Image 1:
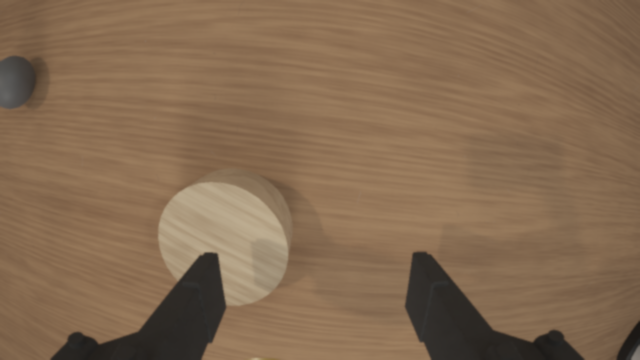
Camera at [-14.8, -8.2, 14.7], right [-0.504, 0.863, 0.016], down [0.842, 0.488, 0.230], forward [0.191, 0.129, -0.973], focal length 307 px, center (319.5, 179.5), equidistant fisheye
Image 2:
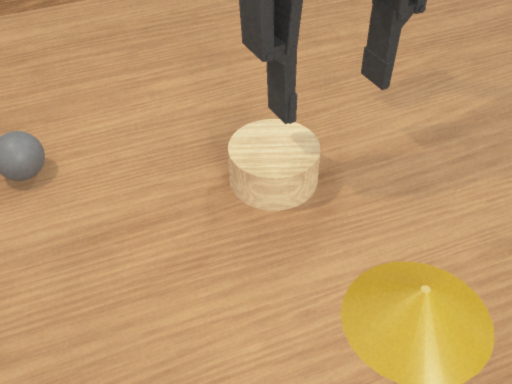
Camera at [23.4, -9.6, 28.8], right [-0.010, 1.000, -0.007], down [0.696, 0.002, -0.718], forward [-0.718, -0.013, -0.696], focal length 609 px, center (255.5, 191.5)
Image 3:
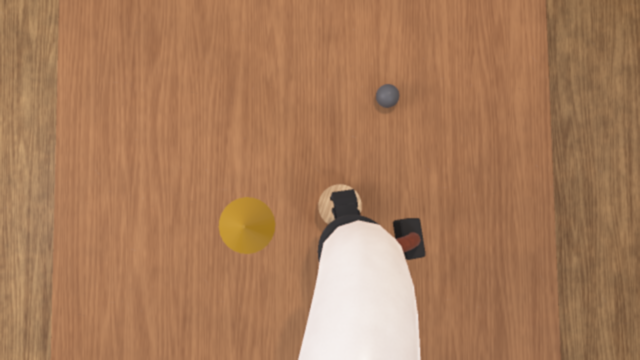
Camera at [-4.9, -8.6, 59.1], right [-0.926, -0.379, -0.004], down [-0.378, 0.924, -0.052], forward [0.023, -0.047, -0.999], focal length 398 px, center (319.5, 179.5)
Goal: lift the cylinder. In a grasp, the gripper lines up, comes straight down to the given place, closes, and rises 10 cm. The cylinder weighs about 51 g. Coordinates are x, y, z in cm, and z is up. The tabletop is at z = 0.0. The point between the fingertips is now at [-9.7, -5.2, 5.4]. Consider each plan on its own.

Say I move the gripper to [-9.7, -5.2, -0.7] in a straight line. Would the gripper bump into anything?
Yes

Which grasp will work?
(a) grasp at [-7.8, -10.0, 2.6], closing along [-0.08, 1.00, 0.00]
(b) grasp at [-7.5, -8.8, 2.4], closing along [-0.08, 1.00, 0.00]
(b)

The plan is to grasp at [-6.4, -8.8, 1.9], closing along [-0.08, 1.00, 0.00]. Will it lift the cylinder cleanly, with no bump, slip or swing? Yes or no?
Yes

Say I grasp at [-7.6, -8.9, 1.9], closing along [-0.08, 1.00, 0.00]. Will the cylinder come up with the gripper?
Yes.

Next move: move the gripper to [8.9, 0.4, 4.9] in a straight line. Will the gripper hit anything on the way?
No
